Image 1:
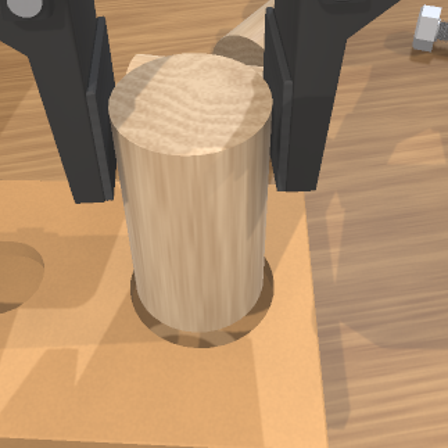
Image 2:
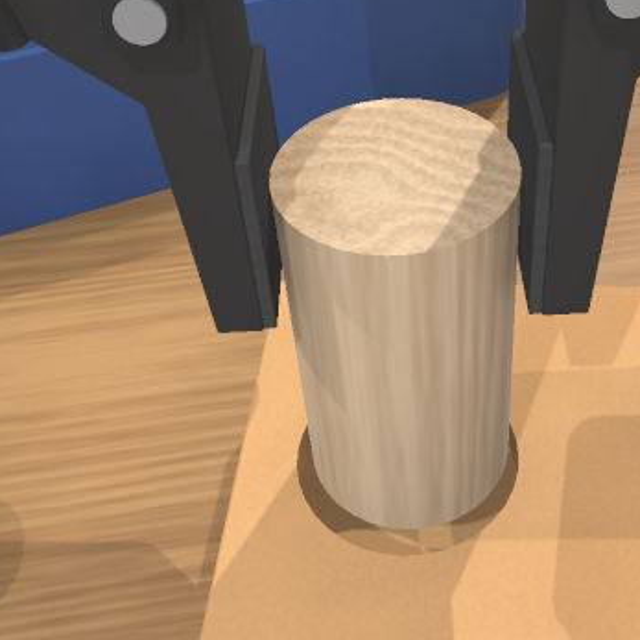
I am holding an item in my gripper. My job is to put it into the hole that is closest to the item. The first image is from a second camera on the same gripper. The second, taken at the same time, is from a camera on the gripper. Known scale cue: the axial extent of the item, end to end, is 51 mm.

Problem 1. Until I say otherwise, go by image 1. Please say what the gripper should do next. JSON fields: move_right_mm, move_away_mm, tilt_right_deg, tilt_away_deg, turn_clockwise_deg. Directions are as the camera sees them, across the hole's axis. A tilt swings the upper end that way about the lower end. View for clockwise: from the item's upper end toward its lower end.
{"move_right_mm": 0.5, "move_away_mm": 0.1, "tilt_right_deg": 0, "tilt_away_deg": 0, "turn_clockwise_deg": 0}
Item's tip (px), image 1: (199, 275)
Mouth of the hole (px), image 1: (201, 282)
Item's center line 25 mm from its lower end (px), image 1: (195, 200)
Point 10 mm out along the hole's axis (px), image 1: (200, 255)
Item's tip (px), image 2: (409, 441)
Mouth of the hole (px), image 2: (407, 453)
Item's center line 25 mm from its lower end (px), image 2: (403, 325)
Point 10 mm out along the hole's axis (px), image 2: (404, 411)
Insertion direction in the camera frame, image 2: [0.04, 0.77, 0.64]
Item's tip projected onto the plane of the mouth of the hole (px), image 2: (410, 453)
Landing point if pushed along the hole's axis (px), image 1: (199, 282)
